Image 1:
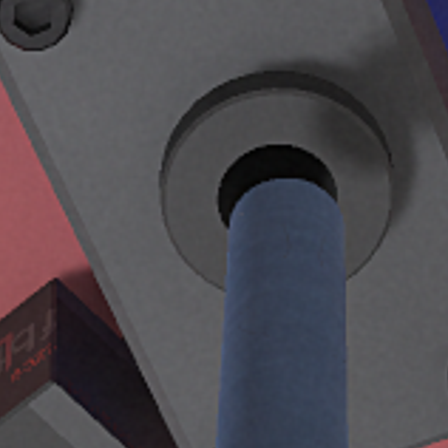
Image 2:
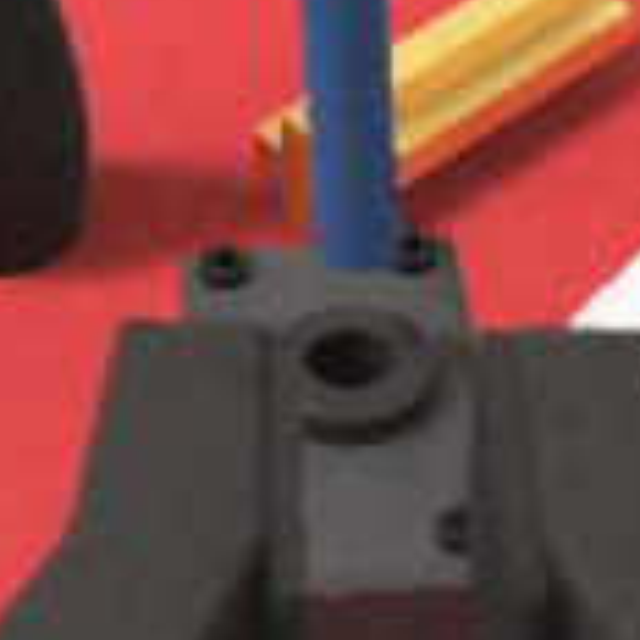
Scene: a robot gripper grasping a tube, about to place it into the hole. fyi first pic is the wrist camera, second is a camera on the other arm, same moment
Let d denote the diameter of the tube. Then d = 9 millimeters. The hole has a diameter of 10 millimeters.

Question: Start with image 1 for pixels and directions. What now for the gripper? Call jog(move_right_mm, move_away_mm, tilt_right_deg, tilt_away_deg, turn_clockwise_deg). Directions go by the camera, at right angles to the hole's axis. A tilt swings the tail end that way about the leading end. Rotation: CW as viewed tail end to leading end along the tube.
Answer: jog(-0.6, 3.2, 2, 0, 0)
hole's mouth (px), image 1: (277, 199)
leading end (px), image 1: (286, 230)
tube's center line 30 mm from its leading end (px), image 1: (282, 416)
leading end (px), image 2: (358, 247)
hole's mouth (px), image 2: (349, 358)
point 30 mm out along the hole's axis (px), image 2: (343, 133)
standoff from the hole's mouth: 13.0 mm
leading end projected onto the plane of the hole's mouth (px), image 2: (360, 340)
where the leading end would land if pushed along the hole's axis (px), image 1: (282, 163)
